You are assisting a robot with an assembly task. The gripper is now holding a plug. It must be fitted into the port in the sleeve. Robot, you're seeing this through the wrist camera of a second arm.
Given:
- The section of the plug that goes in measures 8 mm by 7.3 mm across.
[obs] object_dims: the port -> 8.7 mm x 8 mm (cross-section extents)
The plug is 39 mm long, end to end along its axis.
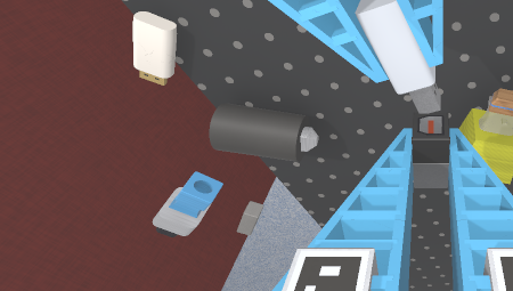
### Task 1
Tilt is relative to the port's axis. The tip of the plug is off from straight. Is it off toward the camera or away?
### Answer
toward
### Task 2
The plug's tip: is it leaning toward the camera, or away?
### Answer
toward
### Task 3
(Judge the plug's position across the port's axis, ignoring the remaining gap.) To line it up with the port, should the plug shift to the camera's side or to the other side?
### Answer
the other side
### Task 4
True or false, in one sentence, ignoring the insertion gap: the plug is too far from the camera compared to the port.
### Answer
False, it is not too far from the camera.
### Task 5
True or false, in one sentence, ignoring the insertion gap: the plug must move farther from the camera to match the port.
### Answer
True, it must move farther from the camera.
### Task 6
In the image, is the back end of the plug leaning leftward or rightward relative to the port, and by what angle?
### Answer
Leftward, 20°
